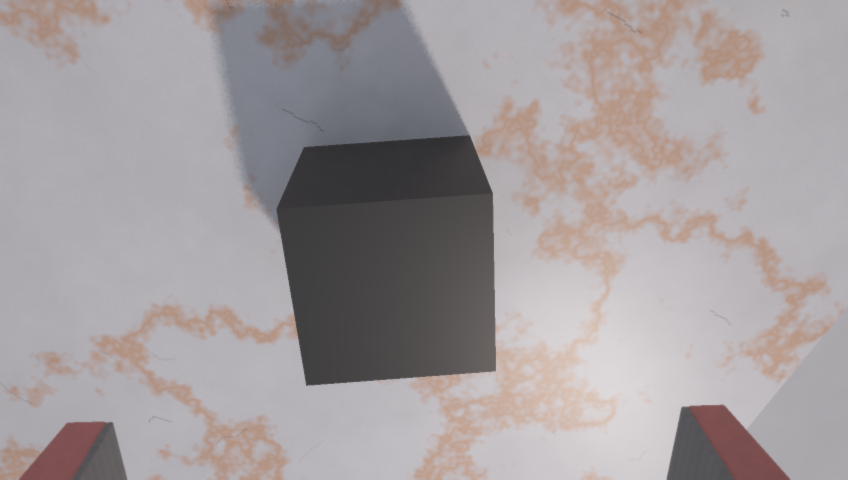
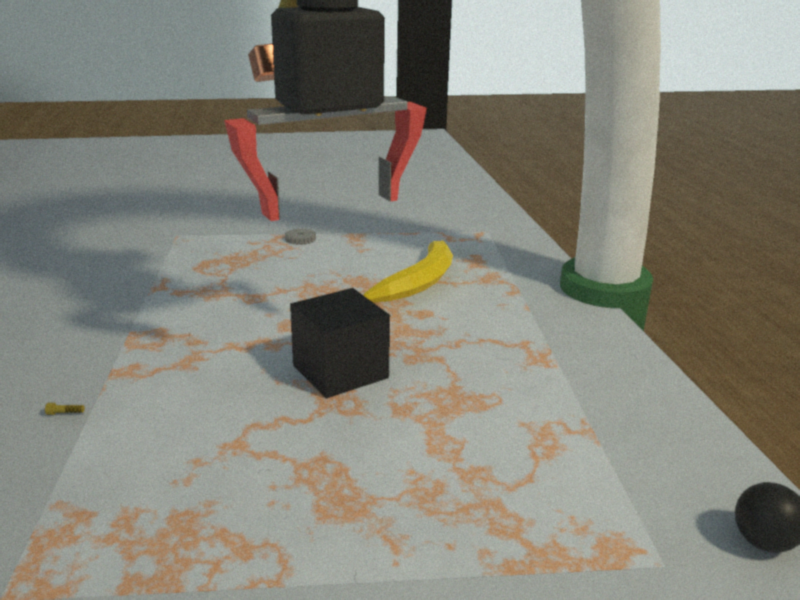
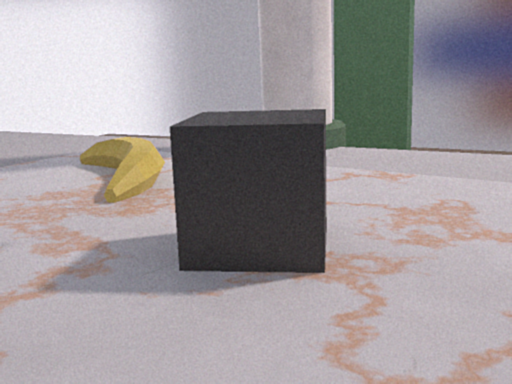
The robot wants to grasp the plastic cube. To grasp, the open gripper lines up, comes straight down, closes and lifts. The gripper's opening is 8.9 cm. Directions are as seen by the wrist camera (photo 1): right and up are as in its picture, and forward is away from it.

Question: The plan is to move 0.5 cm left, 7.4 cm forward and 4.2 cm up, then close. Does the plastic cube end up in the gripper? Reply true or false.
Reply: true

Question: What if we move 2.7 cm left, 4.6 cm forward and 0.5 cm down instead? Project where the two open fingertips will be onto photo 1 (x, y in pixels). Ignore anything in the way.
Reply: [98, 418] and [481, 408]

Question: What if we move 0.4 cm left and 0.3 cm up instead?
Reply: [101, 449] and [649, 433]

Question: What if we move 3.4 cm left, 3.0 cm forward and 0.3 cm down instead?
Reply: [26, 432] and [457, 420]

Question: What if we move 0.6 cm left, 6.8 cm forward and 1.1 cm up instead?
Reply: [220, 336] and [553, 328]
